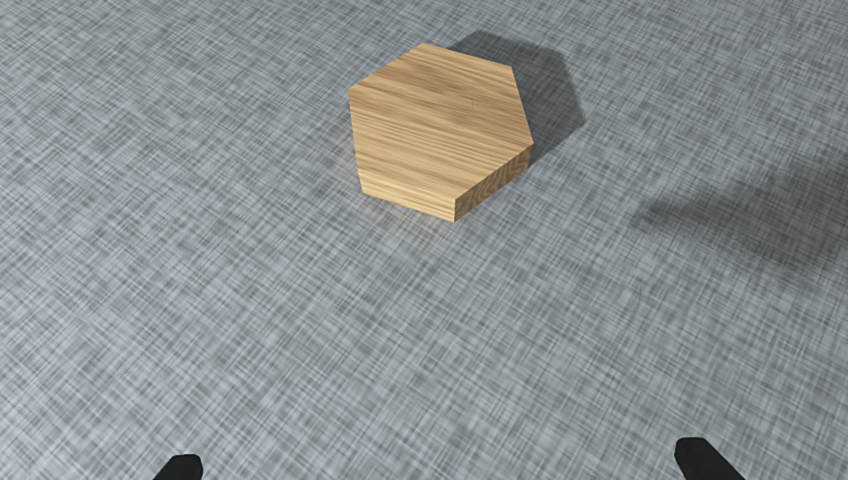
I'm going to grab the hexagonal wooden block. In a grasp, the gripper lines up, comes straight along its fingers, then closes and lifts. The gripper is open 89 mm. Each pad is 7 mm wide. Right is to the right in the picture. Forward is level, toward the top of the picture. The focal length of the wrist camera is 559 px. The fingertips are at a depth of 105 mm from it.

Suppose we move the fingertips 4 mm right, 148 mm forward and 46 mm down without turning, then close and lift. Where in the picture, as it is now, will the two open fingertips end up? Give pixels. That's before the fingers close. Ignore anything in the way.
[328, 55] and [562, 45]

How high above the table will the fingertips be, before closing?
36 mm

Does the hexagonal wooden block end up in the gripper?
No

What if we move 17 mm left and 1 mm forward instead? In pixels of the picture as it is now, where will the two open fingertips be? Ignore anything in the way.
[115, 458] and [583, 442]
